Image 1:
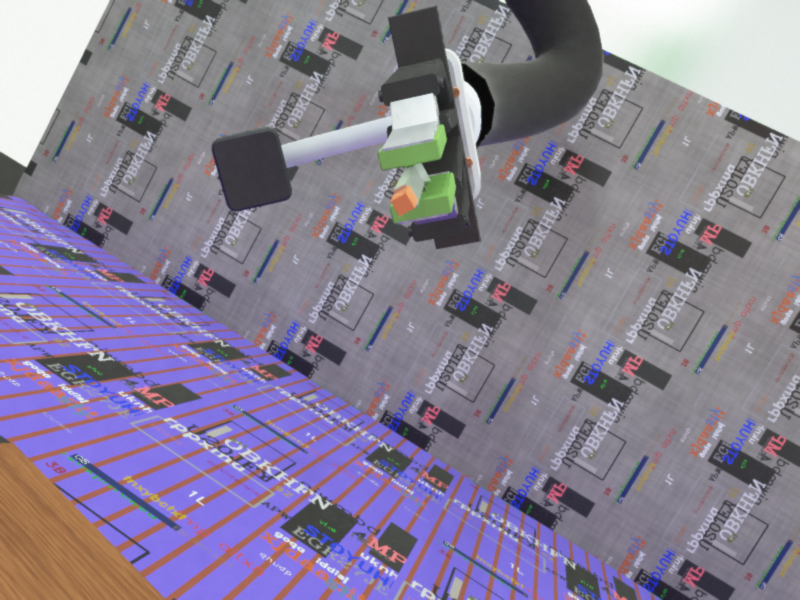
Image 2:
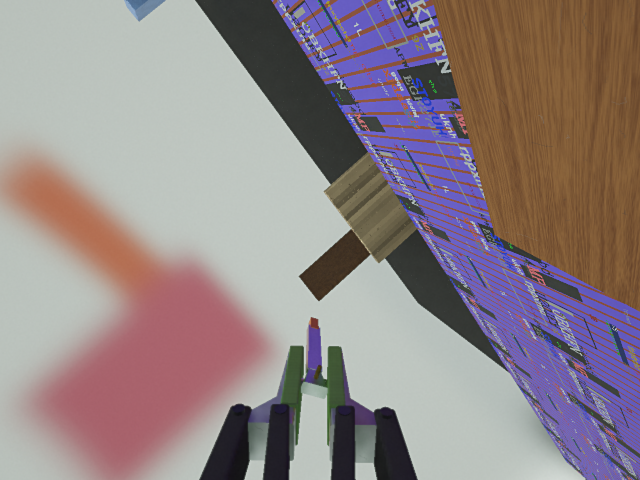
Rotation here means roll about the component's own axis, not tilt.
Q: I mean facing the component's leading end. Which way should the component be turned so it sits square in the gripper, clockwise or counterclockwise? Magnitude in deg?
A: Clockwise, 17 degrees

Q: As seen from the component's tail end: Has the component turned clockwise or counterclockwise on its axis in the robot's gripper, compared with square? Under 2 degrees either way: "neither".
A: Clockwise

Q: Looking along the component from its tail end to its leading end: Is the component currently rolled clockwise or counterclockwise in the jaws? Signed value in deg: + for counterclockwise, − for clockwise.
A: -17

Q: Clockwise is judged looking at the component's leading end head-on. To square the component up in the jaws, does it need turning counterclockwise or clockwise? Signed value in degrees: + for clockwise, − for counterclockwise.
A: 17
